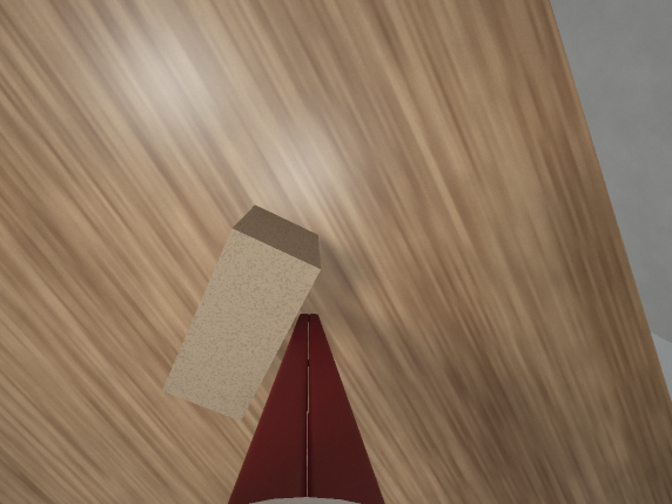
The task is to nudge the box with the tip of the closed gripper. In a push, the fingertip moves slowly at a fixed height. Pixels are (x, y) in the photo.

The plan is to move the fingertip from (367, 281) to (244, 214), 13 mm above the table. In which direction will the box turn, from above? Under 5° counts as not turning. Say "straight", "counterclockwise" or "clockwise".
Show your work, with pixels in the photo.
In the photo, it goes mostly left.
The center of mass is at (248, 304). Projected to the push's height, it's at (253, 292).
The push's line passes above the center of mass.
Pushing left, above the center of mass, turns it counterclockwise.
Answer: counterclockwise
